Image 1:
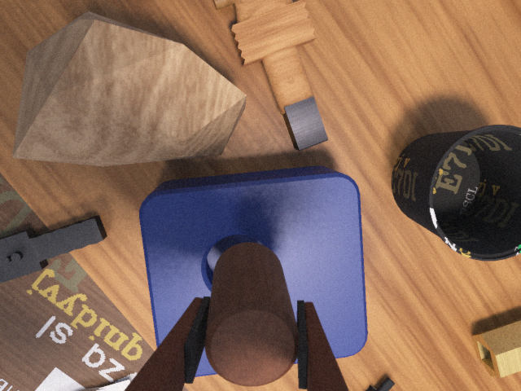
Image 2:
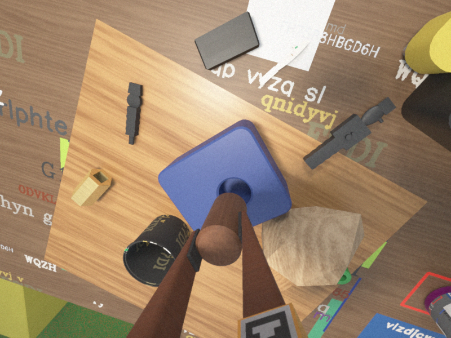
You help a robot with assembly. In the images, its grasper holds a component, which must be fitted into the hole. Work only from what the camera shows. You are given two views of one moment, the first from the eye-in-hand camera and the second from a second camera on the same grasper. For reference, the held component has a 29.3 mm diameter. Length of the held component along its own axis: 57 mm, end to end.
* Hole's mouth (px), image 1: [238, 267]
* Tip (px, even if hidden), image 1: [248, 273]
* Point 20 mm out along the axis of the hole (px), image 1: [240, 282]
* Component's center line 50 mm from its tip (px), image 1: [252, 335]
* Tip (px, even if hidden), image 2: [230, 207]
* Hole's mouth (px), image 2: [234, 194]
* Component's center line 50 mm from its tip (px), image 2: [219, 241]
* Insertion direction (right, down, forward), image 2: [0.15, -0.35, 0.92]
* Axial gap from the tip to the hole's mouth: 17.2 mm
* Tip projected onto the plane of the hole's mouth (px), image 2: [232, 198]
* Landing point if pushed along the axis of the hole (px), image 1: [246, 261]

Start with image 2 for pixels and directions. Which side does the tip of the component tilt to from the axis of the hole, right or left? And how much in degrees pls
Right, 1.1 degrees

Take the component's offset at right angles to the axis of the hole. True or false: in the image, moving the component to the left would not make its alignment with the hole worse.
False

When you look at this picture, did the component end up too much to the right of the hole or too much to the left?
left

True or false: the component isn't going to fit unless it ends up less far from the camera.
True

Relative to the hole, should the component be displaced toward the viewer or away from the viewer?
Toward the viewer

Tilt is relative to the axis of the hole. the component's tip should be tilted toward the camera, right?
yes

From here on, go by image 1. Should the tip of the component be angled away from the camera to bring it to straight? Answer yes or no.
yes

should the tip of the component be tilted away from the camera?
yes

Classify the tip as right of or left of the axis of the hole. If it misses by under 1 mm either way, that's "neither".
Right
